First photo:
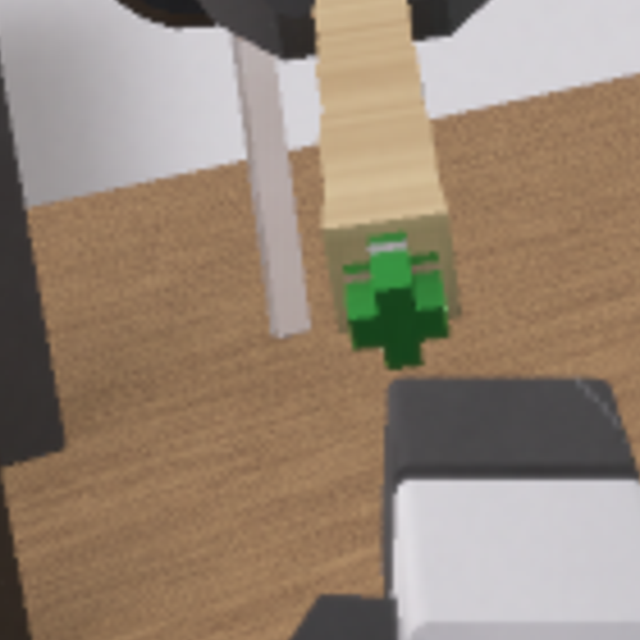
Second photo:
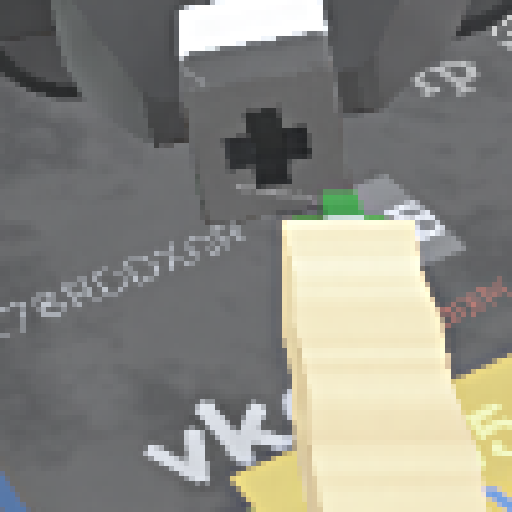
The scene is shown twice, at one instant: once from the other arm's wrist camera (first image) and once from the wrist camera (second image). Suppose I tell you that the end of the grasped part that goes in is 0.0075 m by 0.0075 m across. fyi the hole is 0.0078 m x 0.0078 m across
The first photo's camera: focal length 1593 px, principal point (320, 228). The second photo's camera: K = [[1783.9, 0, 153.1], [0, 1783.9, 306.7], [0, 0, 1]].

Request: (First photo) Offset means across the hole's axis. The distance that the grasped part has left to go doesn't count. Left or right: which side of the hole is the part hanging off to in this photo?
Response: left
